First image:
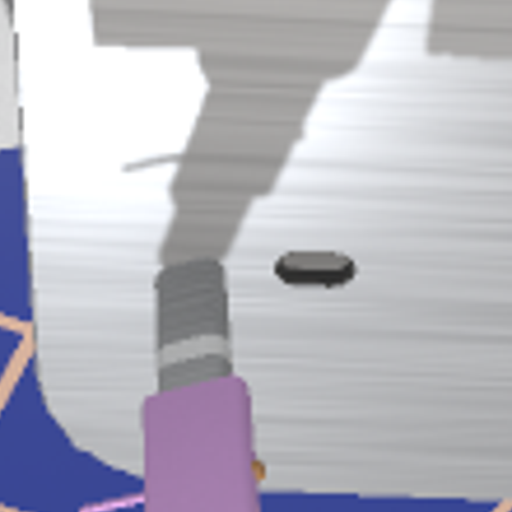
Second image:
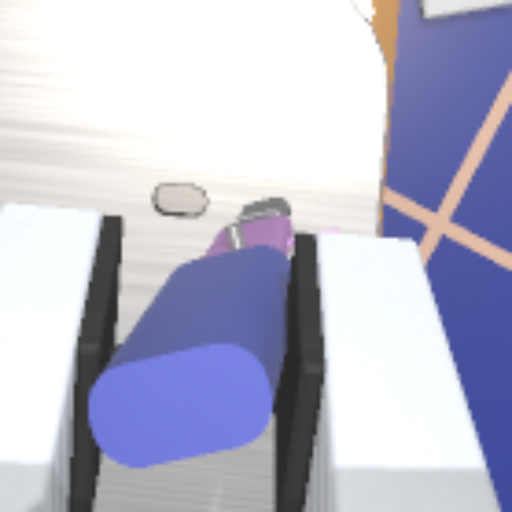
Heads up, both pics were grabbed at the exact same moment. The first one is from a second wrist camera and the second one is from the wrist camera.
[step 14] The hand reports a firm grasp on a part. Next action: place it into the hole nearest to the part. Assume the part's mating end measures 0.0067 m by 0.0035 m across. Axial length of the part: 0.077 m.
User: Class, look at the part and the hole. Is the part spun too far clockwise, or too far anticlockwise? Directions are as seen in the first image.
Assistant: anticlockwise
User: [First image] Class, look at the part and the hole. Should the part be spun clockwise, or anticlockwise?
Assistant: clockwise
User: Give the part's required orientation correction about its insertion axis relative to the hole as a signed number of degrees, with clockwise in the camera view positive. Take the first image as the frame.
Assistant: 20°
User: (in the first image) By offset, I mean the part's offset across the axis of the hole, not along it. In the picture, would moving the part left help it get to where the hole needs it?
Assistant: No
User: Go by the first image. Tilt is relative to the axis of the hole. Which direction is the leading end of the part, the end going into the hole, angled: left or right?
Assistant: left
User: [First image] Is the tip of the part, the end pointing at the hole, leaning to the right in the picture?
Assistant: No
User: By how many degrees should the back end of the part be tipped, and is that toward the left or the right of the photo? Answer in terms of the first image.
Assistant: 4°, toward the left.
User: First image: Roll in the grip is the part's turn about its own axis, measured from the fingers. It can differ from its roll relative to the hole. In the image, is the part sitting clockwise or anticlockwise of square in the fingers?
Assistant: anticlockwise
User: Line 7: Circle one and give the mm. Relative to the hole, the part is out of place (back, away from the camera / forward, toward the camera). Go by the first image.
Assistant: Forward, toward the camera, 1 mm
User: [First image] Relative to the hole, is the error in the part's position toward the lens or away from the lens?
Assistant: Toward the lens
